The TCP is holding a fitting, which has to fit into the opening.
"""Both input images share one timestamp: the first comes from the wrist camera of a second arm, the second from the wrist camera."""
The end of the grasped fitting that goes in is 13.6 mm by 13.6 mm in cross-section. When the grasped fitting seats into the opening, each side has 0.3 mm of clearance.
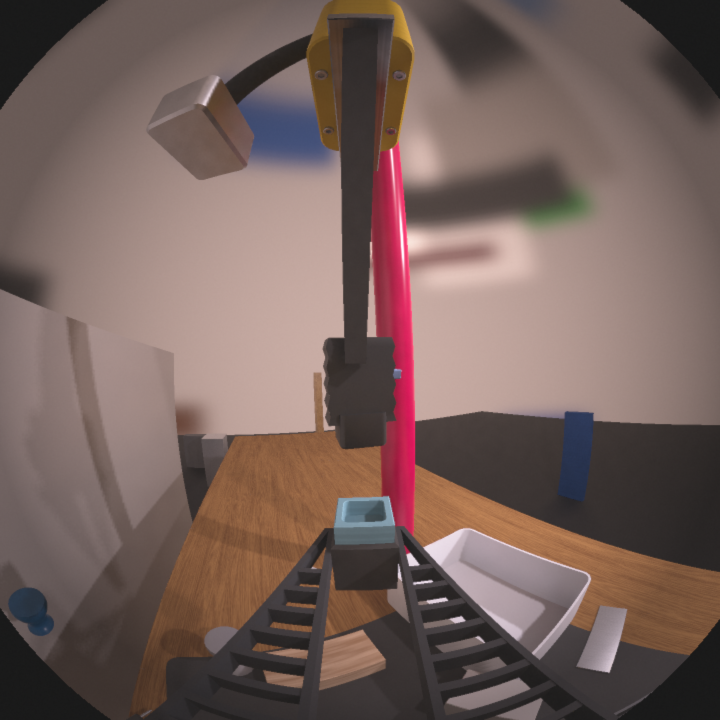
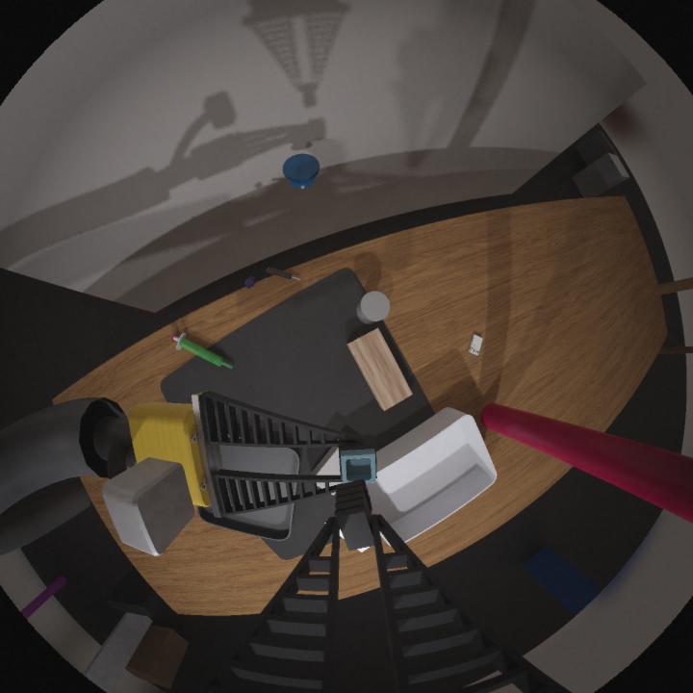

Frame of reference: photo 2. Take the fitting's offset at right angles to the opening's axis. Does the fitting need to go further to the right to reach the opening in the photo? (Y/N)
Y
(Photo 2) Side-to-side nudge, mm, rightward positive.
3.5 mm
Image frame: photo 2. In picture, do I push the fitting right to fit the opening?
Yes
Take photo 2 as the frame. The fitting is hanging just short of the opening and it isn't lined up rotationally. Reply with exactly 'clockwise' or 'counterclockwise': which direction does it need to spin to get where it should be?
clockwise
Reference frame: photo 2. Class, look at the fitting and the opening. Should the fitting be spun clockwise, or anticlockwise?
clockwise
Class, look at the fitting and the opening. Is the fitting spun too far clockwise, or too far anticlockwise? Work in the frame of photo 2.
anticlockwise
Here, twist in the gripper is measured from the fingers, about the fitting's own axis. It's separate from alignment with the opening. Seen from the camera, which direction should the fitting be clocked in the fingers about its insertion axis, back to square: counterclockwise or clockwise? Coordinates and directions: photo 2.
clockwise
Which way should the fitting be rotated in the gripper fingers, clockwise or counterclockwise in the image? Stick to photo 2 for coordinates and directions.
Clockwise
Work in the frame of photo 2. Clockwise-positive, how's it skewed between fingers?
-12°
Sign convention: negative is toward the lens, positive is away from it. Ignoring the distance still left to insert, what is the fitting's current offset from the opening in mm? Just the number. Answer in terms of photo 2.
-0.7
